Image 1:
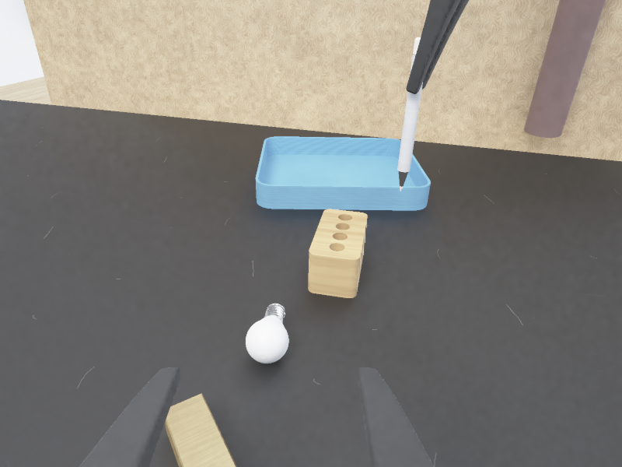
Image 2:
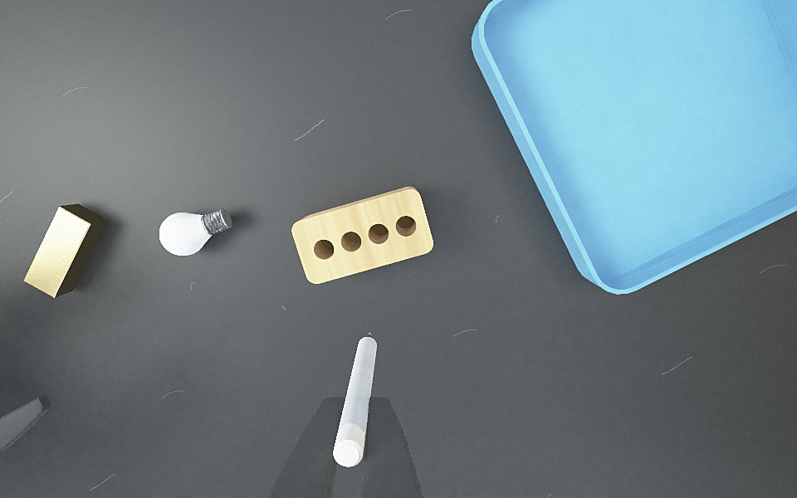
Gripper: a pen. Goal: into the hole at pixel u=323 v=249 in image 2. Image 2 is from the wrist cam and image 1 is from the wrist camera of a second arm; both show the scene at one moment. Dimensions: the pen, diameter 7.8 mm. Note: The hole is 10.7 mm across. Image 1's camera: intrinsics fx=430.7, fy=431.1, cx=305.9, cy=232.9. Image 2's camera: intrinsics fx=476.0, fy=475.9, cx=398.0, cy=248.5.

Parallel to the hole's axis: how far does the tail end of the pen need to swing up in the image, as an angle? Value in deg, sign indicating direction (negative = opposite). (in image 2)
0
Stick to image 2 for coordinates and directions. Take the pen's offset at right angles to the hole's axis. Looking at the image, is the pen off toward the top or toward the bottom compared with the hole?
It's off toward the bottom of the image.
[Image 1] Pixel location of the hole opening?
(337, 247)
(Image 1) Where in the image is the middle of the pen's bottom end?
(400, 191)
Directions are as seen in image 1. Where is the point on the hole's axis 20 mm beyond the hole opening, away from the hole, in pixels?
(338, 221)
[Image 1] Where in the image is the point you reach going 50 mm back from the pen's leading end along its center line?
(411, 114)
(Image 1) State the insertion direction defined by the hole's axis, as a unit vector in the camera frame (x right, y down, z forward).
[-0.02, 0.87, 0.50]
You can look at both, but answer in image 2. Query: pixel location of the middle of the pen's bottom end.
(369, 333)
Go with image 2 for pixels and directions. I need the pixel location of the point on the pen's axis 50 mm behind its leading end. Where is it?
(360, 383)
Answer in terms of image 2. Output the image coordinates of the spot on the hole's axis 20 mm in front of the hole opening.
(317, 256)
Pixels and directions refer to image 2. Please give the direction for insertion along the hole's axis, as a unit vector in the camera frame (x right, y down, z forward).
[0.00, -0.17, 0.98]
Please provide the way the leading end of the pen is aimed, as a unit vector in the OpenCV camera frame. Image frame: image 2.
[0.00, -0.17, 0.98]
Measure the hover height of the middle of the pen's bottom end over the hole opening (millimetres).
38.6 mm
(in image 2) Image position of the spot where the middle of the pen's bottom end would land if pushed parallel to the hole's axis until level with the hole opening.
(374, 308)
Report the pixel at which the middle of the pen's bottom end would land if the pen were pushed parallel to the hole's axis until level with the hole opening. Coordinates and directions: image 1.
(393, 241)
